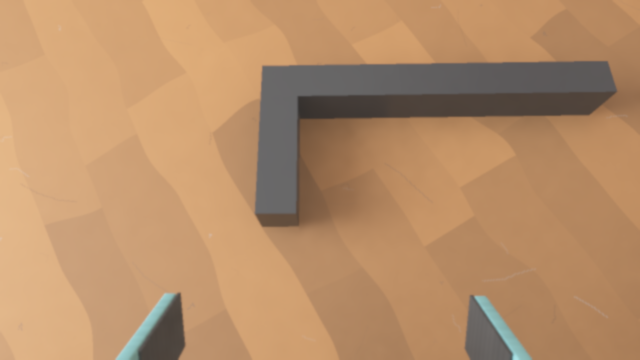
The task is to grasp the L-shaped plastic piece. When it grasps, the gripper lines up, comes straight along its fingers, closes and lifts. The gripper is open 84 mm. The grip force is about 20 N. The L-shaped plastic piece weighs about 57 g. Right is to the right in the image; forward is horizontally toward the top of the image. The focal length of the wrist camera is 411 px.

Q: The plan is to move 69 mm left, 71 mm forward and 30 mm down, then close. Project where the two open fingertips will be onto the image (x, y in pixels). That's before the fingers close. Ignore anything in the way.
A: [66, 148] and [261, 148]

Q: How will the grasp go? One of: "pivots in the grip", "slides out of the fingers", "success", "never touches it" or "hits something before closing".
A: hits something before closing
